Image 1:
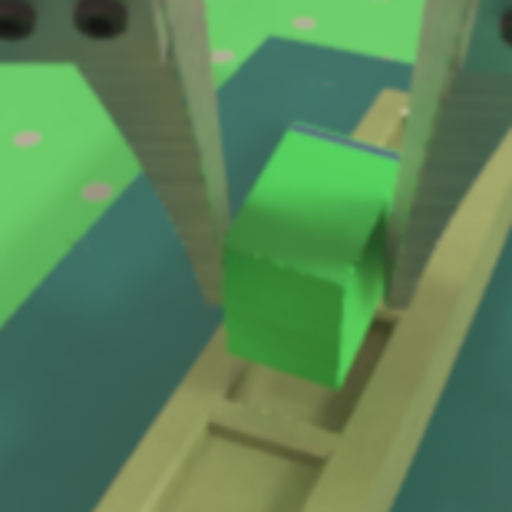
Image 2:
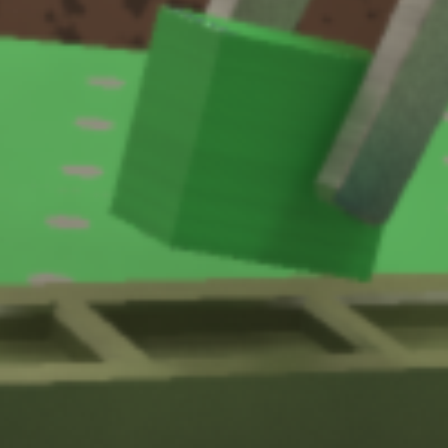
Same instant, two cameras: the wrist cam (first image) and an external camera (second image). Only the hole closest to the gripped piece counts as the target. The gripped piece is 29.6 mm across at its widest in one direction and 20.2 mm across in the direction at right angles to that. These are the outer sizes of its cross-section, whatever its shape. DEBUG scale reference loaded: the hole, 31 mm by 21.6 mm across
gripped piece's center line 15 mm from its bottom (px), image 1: [316, 253]
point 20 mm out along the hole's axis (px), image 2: [247, 182]
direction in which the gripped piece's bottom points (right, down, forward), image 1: [-0.01, 0.62, 0.79]
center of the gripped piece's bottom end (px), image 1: [314, 308]
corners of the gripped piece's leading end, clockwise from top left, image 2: [108, 213], [302, 248], [369, 283], [169, 247]
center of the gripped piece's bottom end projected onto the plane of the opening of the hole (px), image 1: [312, 353]
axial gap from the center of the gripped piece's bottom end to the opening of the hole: 1.10 cm
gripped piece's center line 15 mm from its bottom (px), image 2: [265, 138]
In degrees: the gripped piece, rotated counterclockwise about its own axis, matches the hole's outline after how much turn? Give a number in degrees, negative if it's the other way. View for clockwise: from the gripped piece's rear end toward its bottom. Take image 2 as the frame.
0
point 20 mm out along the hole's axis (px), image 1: [314, 269]
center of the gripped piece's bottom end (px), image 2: [238, 247]
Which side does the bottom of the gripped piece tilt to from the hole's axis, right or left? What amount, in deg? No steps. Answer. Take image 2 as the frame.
left, 8°
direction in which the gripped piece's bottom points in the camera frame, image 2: [-0.23, 0.96, 0.14]
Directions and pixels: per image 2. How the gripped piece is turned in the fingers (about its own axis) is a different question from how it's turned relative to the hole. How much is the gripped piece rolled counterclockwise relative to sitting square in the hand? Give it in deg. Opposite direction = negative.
-21
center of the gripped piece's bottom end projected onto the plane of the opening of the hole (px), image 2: [229, 326]
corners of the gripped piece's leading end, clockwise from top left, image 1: [293, 233], [395, 265], [337, 391], [227, 353]
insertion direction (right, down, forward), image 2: [-0.07, 0.96, 0.27]
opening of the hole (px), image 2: [232, 326]
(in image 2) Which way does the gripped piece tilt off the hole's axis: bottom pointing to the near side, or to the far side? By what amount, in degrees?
near side, 8°
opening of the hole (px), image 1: [311, 354]
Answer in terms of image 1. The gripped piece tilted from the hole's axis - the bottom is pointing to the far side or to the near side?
far side
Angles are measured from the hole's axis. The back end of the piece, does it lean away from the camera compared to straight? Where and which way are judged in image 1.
No
